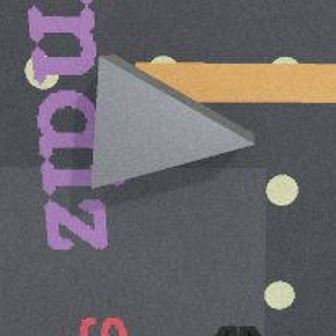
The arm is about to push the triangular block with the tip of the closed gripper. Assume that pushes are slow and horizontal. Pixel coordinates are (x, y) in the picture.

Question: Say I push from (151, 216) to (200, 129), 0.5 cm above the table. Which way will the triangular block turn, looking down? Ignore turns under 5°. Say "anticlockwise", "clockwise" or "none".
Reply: anticlockwise
